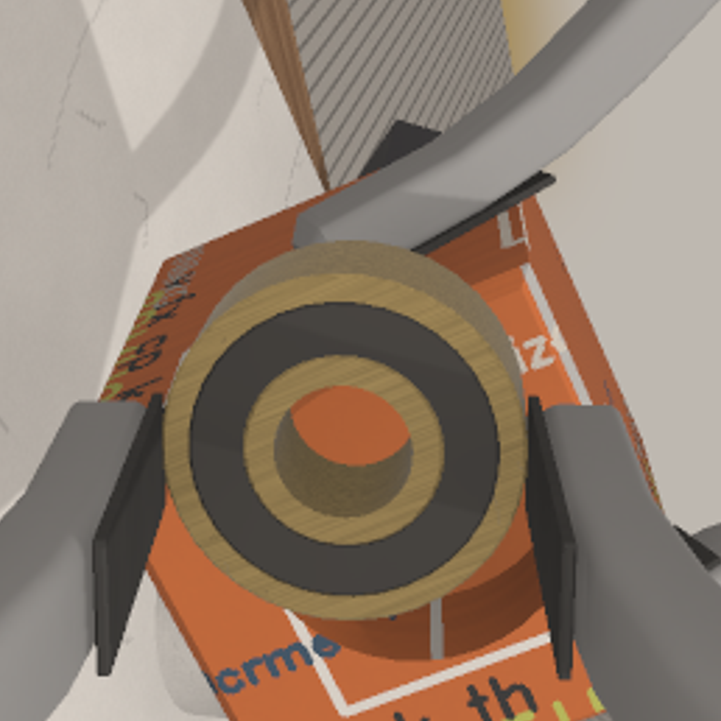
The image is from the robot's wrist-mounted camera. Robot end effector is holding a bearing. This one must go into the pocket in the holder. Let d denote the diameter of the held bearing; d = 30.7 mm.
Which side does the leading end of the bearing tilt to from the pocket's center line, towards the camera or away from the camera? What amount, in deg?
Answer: 5 degrees away
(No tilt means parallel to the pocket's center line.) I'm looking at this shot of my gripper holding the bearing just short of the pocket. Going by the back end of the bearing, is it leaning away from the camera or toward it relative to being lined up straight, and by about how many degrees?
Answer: Toward the camera, 5°
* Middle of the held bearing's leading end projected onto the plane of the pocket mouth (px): (356, 383)
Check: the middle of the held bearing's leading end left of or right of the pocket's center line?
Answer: Left
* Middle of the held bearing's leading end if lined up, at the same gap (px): (412, 544)
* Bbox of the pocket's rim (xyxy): [249, 369, 577, 661]
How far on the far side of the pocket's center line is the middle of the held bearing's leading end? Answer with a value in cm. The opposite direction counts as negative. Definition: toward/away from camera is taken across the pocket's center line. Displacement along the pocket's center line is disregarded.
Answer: -1.39
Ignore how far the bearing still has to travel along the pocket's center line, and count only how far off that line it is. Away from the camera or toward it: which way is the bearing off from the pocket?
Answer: toward
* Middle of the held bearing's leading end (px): (354, 404)
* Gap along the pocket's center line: 0.43 cm
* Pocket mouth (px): (412, 519)
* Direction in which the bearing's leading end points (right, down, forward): [0.06, -0.19, 0.98]
